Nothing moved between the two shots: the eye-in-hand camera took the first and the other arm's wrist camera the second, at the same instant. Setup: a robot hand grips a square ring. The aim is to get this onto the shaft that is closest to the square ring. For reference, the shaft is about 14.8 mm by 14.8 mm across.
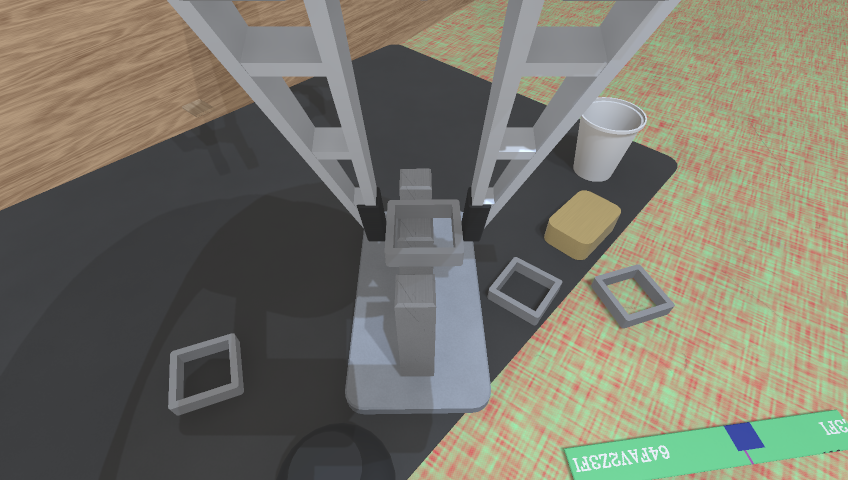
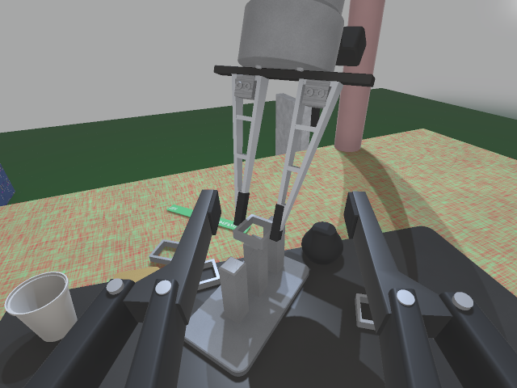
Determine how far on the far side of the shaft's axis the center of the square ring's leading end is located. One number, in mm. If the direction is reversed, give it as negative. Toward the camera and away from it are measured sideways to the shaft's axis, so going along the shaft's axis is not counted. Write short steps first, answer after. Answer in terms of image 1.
Image 1: bottom at x=423, y=238, shaft at x=415, y=226
Image 2: bottom at x=256, y=234, shaft at x=255, y=240
Let g be the gap along the axis, d the offset away from image 1's camera, and s the offset to the right in image 1
s ≈ 3.4 mm
In image 1 it looks -5.1 mm out along the axis: 0.7 g + 0.71 d - 0.01 s = -5.1
In image 2 it looks 5.4 mm out along the axis: 0.76 g - 0.54 d + 0.36 s = 5.4
Solving: g = 0.2 mm, d = -7.4 mm
=> -7.4
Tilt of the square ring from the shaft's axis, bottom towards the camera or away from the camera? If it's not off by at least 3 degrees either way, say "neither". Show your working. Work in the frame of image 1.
Bottom at x=423, y=238
10 mm back along its center line: x=423, y=220
If it were straight, that would be at x=423, y=220
The difference has a component of 0.1 px towards the camera
At about 1.83 px/mm, that's 0.1 / 1.83 = 0.1 mm
Its top leans asin(0.1 / 10) = 1° that way, so its bottom points away from the camera
=> neither
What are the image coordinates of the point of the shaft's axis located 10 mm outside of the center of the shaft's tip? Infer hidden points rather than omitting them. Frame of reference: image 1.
x=414, y=208
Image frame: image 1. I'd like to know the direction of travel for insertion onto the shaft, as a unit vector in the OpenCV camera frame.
[0.00, 0.67, 0.74]
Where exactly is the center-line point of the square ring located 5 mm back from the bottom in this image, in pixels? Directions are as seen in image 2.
x=256, y=229
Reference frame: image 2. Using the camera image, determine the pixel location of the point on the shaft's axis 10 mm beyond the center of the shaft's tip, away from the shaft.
x=255, y=231
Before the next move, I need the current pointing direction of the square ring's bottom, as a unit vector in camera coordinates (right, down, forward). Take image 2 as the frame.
[0.02, 0.86, 0.51]
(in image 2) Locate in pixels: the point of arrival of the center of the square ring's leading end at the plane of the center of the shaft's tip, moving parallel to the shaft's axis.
x=256, y=234
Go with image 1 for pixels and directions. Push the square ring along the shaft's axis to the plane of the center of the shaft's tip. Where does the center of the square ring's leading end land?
x=423, y=238
